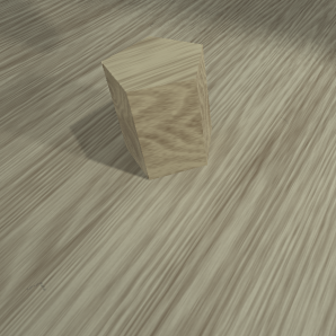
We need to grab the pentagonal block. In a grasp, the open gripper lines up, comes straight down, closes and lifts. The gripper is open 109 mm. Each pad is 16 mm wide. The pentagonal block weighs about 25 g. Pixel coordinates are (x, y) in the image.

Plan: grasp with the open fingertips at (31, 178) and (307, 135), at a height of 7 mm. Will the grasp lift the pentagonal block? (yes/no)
yes
